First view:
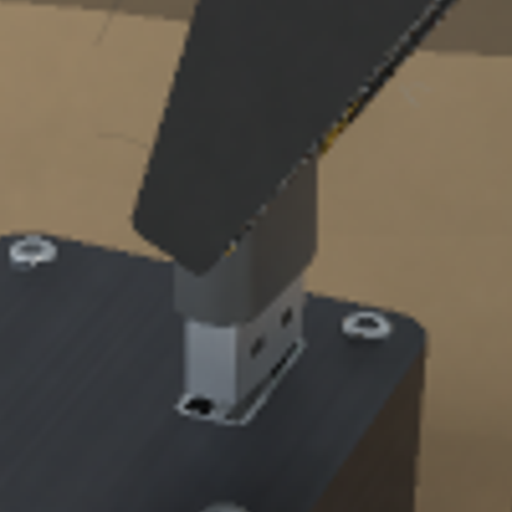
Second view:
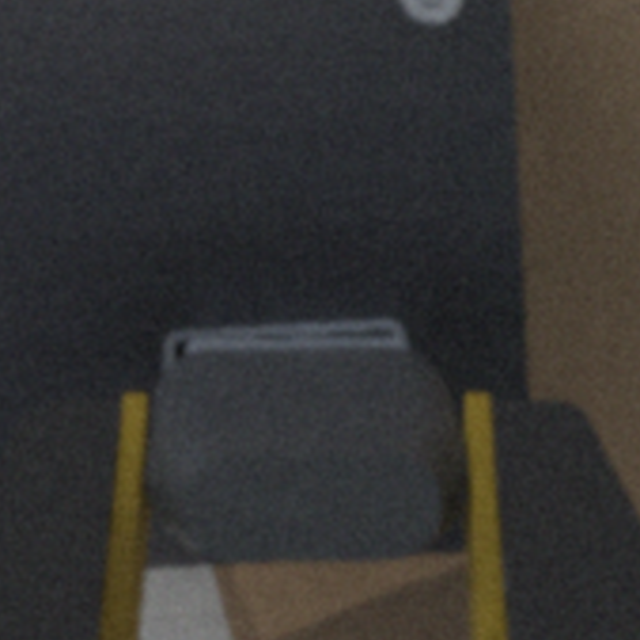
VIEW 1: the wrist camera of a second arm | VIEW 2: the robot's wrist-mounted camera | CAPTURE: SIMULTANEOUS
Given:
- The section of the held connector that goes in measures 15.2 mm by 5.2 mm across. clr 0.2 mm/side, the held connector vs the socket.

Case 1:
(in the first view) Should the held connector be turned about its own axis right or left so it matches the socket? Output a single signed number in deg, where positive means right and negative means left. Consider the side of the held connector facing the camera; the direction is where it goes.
3
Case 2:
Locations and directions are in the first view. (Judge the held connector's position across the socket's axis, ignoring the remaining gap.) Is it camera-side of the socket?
No.
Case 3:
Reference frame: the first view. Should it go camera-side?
Yes.
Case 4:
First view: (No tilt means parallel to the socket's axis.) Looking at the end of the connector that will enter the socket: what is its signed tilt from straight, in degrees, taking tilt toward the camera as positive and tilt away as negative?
3°
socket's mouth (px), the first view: [242, 375]
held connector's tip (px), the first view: [244, 366]
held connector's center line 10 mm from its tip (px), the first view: [246, 269]
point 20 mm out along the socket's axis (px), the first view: [250, 184]
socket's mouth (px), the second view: [286, 373]
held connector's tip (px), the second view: [297, 374]
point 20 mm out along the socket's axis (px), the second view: [279, 468]
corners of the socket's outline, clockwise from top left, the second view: [173, 340], [394, 328], [398, 407], [177, 418]
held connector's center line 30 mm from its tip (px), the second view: [311, 501]
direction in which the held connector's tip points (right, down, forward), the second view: [-0.04, -0.04, 1.00]
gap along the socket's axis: 1 mm
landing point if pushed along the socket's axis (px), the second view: [297, 372]
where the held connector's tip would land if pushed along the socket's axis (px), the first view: [244, 371]
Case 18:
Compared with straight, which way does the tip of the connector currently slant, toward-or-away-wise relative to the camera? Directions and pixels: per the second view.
Away from the camera
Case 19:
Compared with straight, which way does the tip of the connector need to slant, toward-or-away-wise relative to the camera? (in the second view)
Toward the camera
